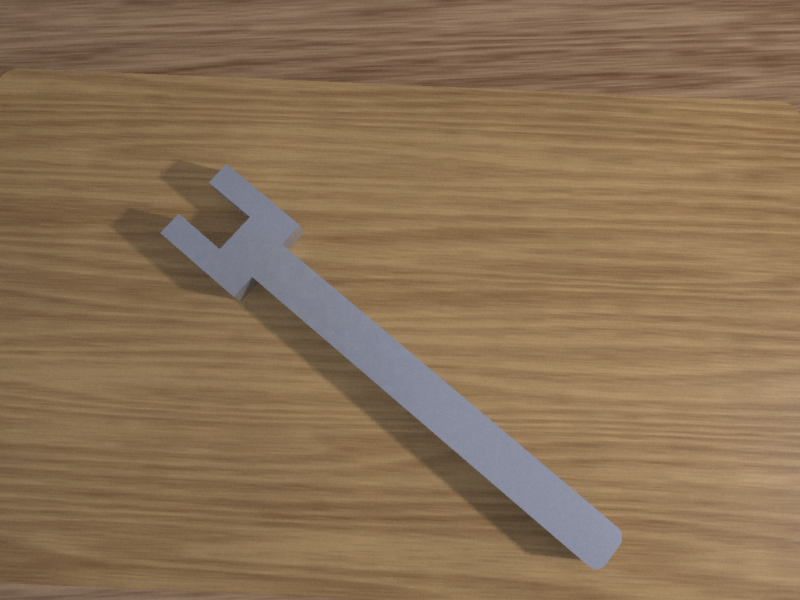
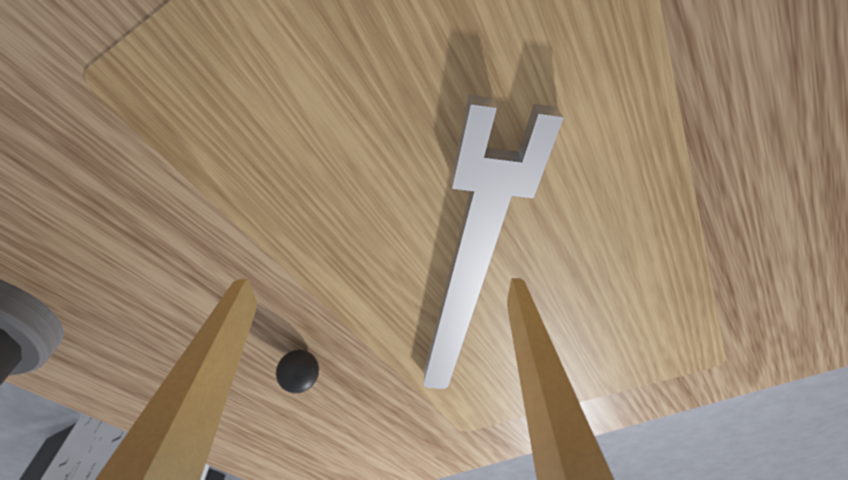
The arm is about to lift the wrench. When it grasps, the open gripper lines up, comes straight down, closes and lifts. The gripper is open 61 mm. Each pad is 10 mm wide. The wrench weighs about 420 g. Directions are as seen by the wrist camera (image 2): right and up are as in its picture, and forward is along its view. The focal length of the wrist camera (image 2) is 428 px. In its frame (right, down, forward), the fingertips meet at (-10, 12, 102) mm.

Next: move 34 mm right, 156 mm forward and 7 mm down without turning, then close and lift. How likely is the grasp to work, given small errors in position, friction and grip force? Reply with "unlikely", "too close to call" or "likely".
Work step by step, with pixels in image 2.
Open fingertips: (412, 272) and (513, 271)
Their height above the table: 5 mm
Way in: clear.
The fingers overlap it by 6 mm from their tips.
Width at the pads: 20 mm
Once gripped, the pads press on it about 10° from head-on.
Weight: about 420 g
Center of mass: (467, 269), 3 mm horizontally from the middle of where it's gripped
The pads can hold that.
Answer: likely

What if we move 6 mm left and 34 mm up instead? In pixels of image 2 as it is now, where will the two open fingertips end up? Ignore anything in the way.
(226, 149) and (482, 148)

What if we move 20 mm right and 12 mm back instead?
(324, 297) and (613, 296)
